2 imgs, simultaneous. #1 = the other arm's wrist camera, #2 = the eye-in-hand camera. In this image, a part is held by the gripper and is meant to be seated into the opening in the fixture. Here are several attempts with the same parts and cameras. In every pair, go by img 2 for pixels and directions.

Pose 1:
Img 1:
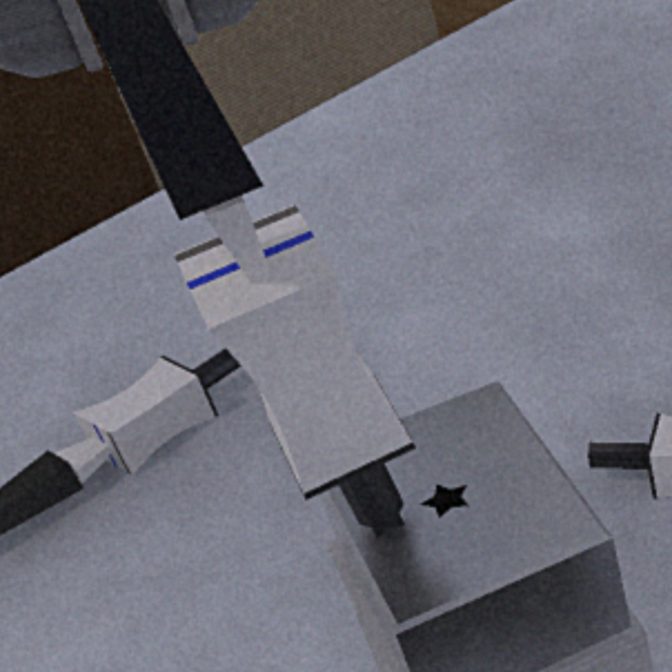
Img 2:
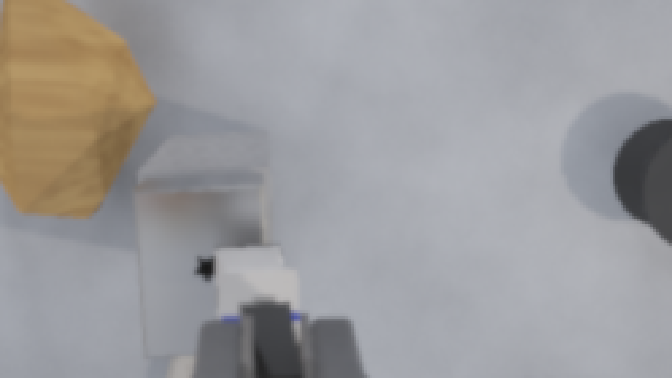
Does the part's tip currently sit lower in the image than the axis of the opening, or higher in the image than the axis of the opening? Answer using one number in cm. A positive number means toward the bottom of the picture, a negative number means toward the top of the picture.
-0.04
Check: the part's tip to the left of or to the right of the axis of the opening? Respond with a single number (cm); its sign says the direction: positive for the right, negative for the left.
0.81
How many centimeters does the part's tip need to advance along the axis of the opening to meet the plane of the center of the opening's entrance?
0.08 cm

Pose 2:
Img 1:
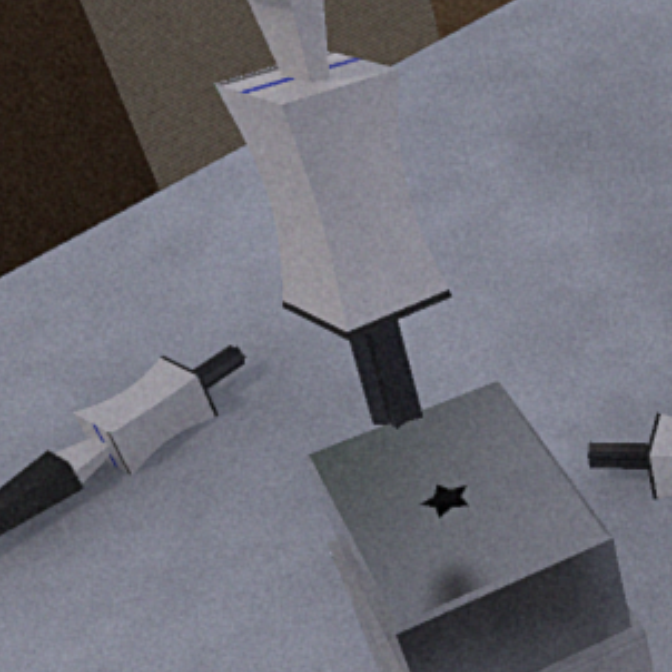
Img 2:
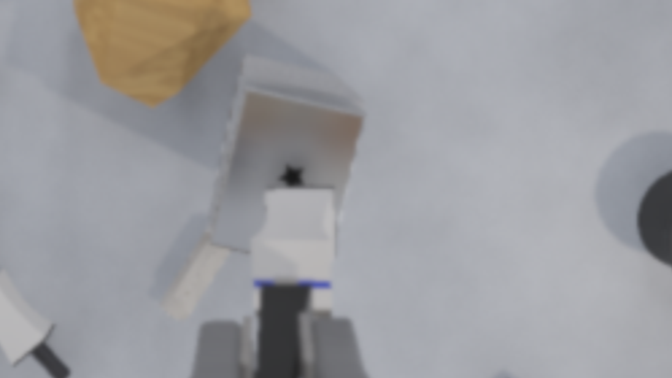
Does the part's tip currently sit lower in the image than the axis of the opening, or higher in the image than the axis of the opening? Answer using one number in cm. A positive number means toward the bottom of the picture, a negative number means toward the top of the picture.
0.11
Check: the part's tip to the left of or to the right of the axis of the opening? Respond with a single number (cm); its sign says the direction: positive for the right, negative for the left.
0.22
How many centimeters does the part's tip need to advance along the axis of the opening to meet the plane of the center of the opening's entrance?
1.47 cm

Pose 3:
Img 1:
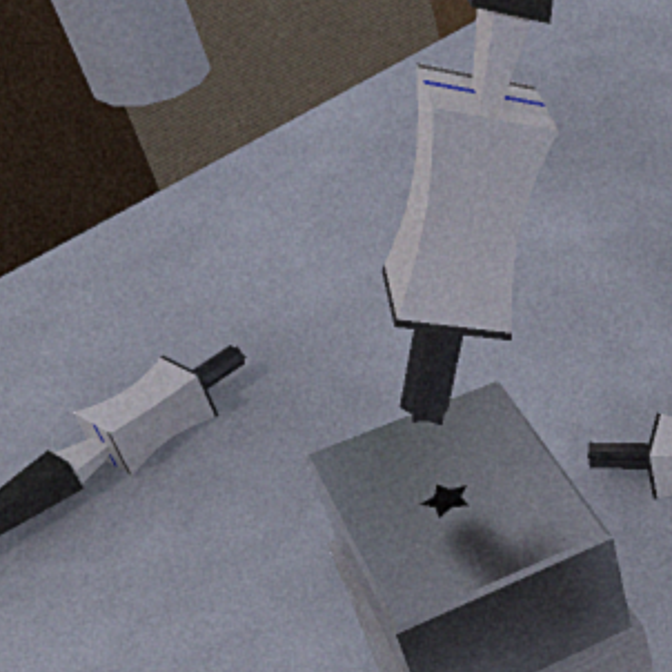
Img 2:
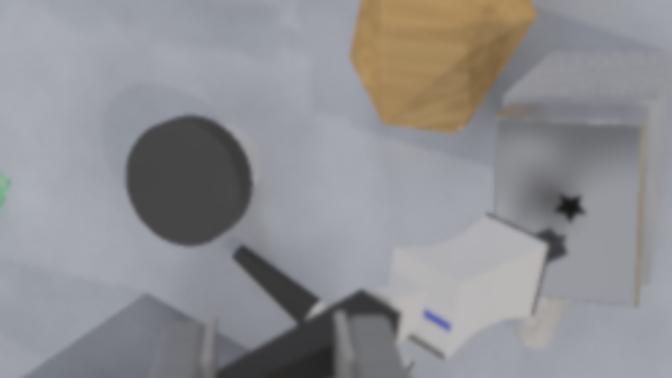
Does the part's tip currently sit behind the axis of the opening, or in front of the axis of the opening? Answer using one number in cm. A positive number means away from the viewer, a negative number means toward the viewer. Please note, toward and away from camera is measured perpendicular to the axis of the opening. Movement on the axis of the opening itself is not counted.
0.44
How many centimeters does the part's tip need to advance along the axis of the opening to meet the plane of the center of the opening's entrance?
1.09 cm

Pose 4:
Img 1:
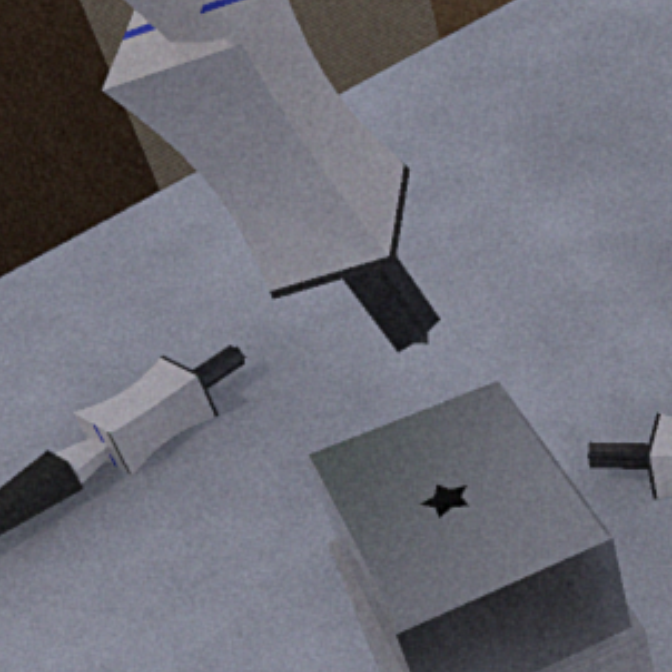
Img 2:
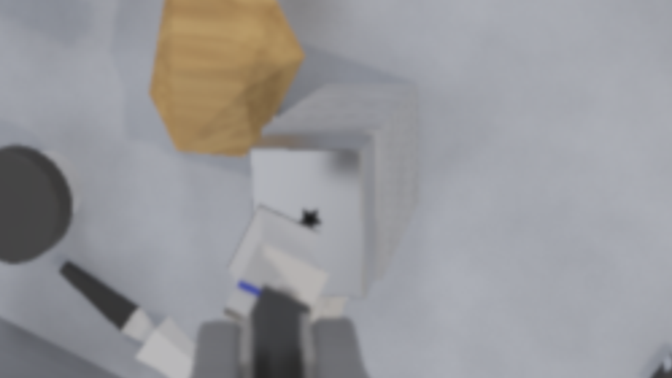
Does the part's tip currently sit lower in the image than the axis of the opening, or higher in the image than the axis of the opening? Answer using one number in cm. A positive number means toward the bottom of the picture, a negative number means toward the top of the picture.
-0.64
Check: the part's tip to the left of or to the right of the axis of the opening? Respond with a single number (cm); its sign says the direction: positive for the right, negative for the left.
-0.15
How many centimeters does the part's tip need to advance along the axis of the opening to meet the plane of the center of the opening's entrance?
3.03 cm
